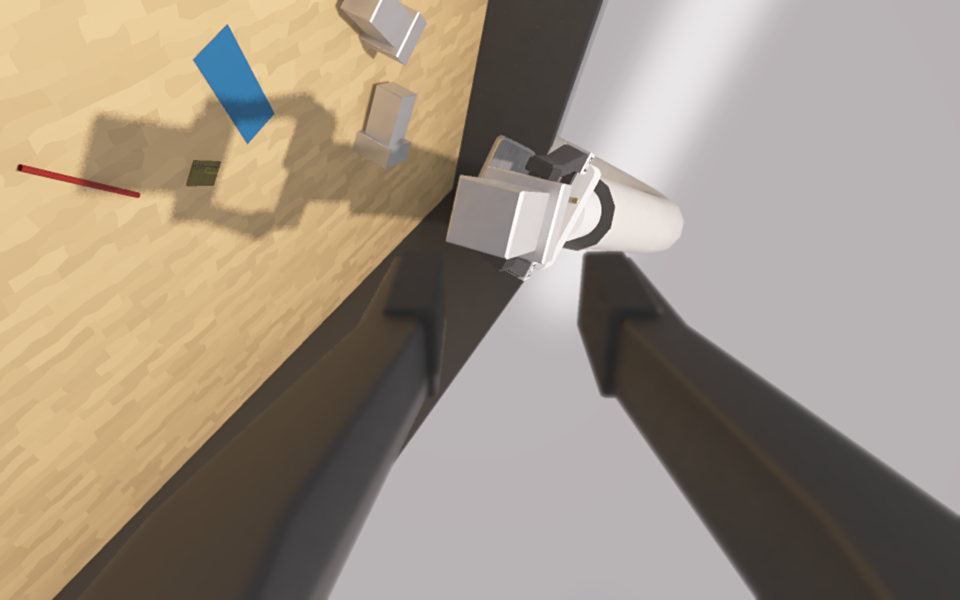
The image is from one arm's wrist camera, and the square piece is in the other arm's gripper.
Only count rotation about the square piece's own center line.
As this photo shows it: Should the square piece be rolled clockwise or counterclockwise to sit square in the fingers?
Clockwise
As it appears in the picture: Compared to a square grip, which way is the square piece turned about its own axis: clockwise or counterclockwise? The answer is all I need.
Counterclockwise
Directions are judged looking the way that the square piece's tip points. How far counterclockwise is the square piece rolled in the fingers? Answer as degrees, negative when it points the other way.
-14
